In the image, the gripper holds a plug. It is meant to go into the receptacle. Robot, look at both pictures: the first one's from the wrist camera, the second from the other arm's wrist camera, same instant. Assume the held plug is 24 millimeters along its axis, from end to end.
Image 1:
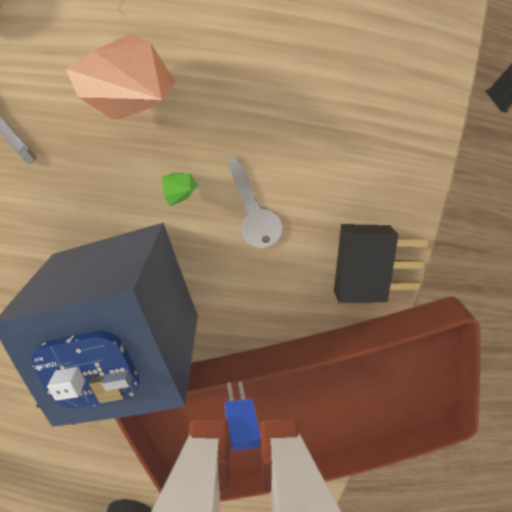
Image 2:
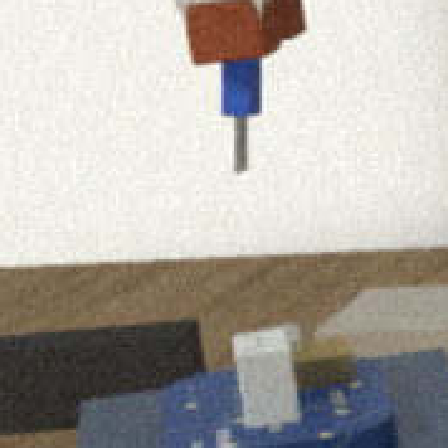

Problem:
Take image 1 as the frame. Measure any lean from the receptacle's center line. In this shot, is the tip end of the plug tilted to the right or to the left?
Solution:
It's tilted to the left.

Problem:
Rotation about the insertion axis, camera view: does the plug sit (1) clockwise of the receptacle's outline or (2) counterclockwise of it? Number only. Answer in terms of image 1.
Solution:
1

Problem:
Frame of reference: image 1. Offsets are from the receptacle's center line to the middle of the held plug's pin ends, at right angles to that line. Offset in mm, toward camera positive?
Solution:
35.2 mm

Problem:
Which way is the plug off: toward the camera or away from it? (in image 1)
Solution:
Toward the camera, 35.2 mm.

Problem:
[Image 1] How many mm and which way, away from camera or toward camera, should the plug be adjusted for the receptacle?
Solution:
35.2 mm away from the camera.

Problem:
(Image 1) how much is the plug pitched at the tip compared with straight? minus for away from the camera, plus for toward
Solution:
+5°

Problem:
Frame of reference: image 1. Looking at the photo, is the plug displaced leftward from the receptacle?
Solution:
No

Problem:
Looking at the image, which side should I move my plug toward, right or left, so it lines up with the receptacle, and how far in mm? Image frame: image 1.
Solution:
Left, 54.7 mm

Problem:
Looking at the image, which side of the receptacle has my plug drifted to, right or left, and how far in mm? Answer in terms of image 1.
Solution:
Right, 54.7 mm
